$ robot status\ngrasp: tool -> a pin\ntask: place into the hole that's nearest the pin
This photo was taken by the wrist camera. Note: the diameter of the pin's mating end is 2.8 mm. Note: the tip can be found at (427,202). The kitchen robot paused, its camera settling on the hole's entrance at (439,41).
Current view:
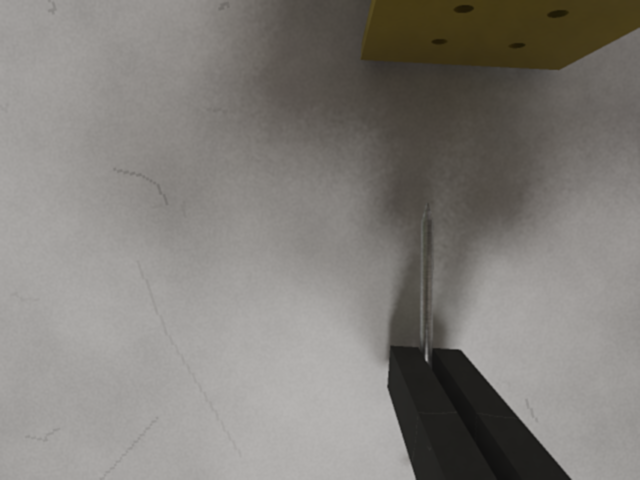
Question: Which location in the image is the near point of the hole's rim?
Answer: (439,38)

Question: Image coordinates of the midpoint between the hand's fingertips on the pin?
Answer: (422,367)

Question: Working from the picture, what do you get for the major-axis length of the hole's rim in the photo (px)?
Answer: 16 px

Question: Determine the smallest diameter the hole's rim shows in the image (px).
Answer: 6 px

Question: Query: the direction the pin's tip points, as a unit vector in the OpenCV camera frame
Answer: [-0.03, -0.98, -0.18]

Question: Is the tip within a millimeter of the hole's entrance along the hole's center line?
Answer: No

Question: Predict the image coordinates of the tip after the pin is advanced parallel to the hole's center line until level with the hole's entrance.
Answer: (440,49)

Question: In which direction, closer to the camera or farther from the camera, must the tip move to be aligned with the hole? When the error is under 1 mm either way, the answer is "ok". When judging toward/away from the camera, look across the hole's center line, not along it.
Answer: Closer

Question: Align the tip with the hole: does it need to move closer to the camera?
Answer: Yes

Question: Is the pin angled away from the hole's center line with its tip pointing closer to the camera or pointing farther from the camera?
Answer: Closer

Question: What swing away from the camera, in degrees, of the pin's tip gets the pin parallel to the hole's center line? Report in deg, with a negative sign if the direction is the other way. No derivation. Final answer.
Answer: 4
